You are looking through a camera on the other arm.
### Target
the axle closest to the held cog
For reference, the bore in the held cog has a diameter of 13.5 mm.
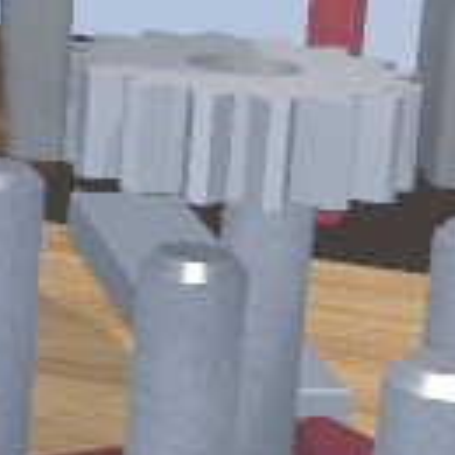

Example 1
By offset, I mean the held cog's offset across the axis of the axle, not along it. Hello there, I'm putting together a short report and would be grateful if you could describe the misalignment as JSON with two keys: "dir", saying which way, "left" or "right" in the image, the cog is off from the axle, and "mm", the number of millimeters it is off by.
{"dir": "right", "mm": 4}
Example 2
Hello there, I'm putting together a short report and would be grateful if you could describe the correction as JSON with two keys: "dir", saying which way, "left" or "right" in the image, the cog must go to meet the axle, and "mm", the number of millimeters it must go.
{"dir": "left", "mm": 4}
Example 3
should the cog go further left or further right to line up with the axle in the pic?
further left
